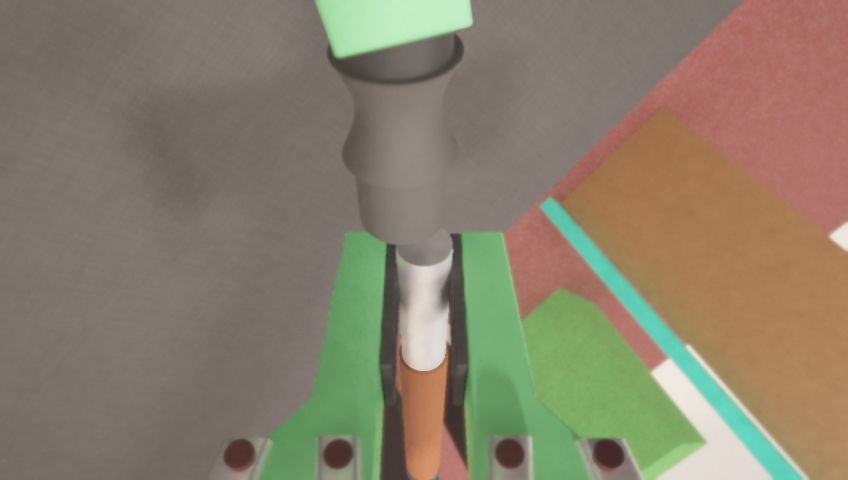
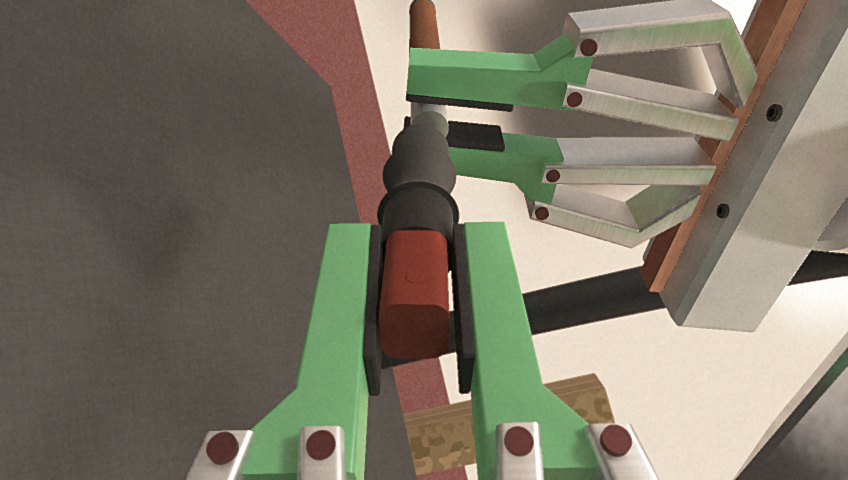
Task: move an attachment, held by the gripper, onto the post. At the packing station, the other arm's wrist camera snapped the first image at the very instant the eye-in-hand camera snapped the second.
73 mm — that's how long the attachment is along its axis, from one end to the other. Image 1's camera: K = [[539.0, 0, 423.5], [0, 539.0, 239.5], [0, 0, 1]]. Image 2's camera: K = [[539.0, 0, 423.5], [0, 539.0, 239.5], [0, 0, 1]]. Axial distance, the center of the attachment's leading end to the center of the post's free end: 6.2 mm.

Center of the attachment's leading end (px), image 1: (403, 213)
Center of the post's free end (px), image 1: (424, 244)
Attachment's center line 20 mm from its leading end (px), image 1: (399, 129)
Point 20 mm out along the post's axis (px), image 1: (424, 169)
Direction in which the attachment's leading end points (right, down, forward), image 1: [0.00, 0.67, 0.74]
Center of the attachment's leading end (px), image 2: (420, 149)
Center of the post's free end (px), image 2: (429, 128)
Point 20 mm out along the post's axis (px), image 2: (431, 161)
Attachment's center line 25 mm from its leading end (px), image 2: (418, 195)
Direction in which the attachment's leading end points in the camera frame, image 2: [0.01, -0.61, 0.79]
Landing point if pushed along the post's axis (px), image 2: (420, 140)
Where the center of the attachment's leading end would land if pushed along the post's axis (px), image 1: (404, 234)
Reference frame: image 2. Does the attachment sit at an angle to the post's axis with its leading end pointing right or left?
Right
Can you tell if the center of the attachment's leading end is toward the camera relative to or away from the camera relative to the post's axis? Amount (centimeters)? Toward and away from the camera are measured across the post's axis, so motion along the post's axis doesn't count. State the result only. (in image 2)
Away, 0.37 cm
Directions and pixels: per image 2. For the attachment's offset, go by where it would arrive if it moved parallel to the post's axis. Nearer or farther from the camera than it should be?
farther
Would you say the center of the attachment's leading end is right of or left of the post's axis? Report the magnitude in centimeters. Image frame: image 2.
Left, 0.30 cm
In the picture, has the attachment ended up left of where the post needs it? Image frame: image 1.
Yes
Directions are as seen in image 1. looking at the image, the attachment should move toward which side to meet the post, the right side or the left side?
the right side
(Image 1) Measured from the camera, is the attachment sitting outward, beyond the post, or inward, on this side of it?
Outward
